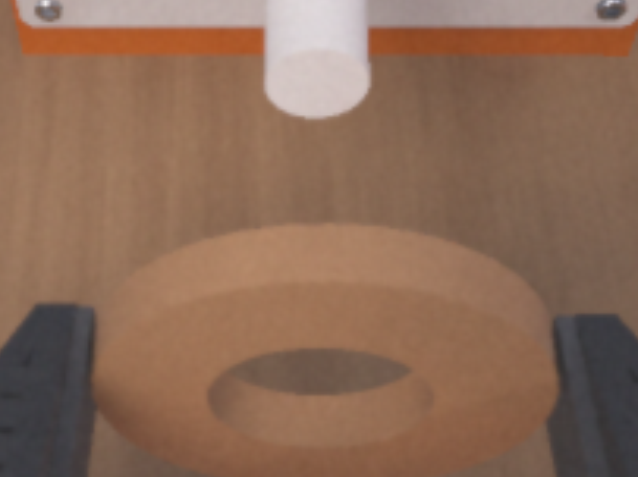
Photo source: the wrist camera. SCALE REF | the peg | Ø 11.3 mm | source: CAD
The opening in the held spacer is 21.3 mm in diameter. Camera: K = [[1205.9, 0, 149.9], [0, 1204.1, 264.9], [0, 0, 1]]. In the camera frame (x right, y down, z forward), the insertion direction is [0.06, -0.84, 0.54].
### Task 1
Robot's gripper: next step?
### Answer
It's lined up and straight, so slide it straight on.
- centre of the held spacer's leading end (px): [318, 346]
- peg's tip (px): [316, 84]
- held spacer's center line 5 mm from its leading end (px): [319, 393]
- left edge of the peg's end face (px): [264, 86]
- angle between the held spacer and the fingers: 12°
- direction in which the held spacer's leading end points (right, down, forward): [0.06, -0.84, 0.53]
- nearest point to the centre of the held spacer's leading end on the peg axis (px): [320, 332]
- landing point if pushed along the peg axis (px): [315, 101]
